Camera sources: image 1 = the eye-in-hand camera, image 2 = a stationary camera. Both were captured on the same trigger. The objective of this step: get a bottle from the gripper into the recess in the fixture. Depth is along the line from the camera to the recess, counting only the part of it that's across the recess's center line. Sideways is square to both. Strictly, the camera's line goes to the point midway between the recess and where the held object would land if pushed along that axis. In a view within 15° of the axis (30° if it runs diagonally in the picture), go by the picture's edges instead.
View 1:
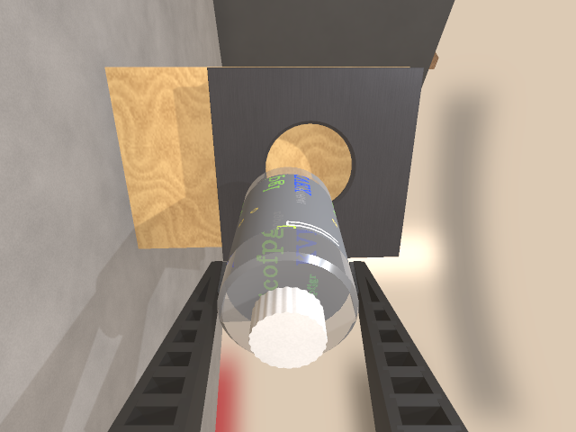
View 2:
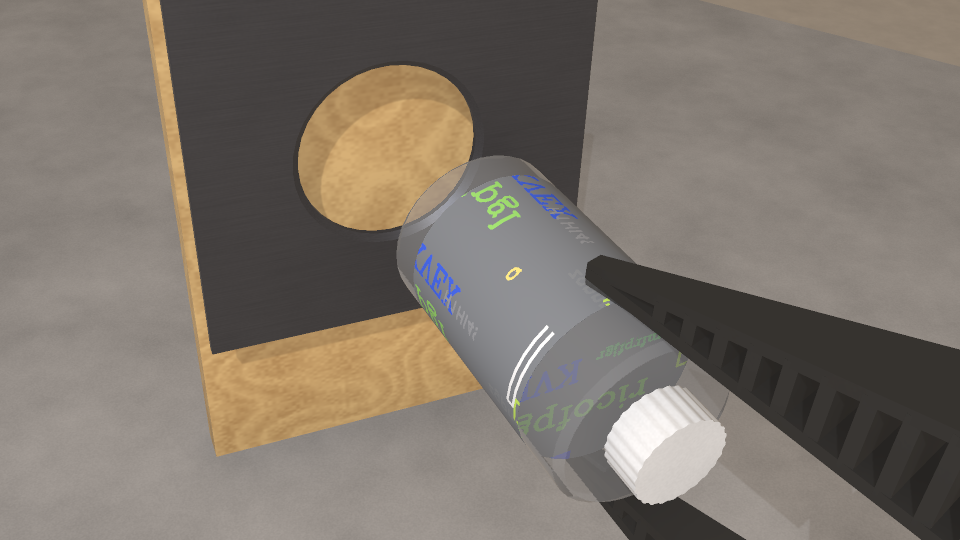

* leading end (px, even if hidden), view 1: [288, 207]
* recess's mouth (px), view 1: [309, 169]
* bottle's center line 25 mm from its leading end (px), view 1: [288, 228]
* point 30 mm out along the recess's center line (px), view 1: [315, 182]
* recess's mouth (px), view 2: [391, 155]
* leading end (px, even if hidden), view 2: [472, 229]
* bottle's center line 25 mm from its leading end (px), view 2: [515, 277]
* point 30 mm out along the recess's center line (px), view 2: [427, 205]
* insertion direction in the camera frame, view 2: [-0.39, -0.53, 0.75]
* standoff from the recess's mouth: 2.39 cm
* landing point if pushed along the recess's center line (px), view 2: [442, 189]
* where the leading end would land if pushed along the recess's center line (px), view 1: [286, 194]
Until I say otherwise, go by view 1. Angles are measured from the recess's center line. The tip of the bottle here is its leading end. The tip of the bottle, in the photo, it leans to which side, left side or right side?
right
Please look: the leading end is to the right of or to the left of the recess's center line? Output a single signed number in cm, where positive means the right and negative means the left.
-1.88
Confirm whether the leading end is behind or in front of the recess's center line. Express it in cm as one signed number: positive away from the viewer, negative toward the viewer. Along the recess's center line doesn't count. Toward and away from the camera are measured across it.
+1.20
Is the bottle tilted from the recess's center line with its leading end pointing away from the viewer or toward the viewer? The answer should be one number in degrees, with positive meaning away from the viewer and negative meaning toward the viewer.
-5
